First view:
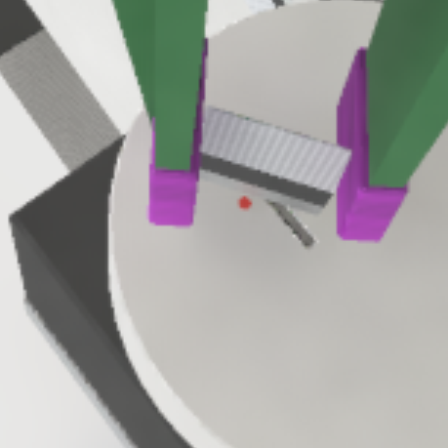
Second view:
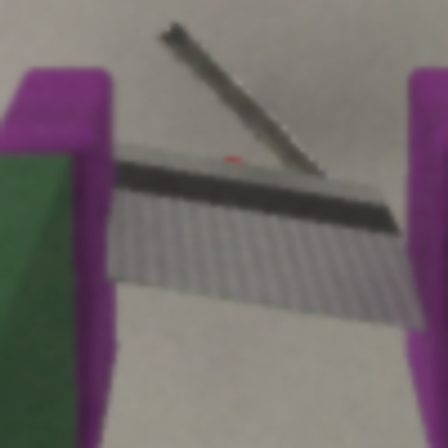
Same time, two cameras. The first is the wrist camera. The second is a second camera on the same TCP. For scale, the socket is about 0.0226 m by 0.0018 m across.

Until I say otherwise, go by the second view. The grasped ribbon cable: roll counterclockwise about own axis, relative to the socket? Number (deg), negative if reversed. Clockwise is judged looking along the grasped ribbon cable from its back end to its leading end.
+35

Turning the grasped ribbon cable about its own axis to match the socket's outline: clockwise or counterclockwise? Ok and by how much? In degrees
35 deg clockwise
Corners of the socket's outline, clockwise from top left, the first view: (213, 139), (221, 133), (316, 240), (307, 247)

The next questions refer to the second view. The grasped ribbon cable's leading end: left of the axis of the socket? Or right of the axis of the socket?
Left

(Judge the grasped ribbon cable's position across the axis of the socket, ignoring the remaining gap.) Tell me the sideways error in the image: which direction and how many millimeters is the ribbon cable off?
Left, 2.3 mm
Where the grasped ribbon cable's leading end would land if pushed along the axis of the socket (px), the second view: (243, 157)
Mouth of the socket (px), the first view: (263, 189)

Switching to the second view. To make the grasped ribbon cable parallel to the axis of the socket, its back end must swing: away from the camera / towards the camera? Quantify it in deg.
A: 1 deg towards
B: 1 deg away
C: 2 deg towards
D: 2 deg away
C

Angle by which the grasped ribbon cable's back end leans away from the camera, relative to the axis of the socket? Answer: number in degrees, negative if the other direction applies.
+2

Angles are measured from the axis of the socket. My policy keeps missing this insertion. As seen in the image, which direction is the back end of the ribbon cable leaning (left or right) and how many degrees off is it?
Right, 3 degrees
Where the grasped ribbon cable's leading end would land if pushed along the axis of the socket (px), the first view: (250, 199)
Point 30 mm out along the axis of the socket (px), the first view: (292, 105)
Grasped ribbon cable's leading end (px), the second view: (244, 166)
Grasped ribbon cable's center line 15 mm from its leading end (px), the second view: (262, 241)

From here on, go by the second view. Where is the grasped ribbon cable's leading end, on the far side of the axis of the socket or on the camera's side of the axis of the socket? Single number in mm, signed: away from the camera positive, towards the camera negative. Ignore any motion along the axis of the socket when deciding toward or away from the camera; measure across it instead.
+1.6

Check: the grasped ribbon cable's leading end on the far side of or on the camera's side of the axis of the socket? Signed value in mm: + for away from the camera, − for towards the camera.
+1.6
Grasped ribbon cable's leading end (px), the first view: (252, 193)
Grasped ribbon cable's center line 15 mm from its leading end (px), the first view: (269, 158)
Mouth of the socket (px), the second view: (269, 133)

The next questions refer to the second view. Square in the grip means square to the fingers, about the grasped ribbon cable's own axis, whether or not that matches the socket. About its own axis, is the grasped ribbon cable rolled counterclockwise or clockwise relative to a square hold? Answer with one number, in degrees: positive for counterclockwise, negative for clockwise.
-12
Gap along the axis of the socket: 2.3 mm

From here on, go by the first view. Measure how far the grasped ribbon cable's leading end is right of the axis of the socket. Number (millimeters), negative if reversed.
-1.5

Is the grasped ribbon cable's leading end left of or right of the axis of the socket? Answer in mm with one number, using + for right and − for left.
-1.5
